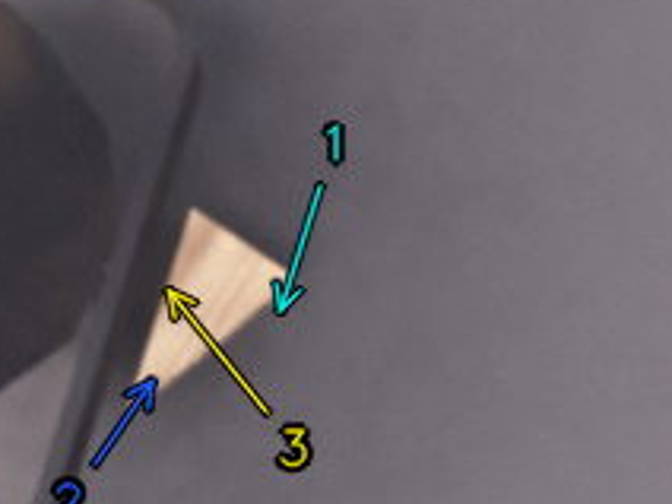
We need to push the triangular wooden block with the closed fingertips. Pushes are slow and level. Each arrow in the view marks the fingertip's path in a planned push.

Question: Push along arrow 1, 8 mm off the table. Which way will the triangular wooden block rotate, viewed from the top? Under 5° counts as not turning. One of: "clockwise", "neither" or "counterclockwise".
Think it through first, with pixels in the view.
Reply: The push goes from (320, 185) to (280, 310).
In the view, it goes mostly down.
The center of mass is at (206, 301).
The push's line passes right of the center of mass.
Pushing down, right of the center of mass, turns it clockwise.
Answer: clockwise
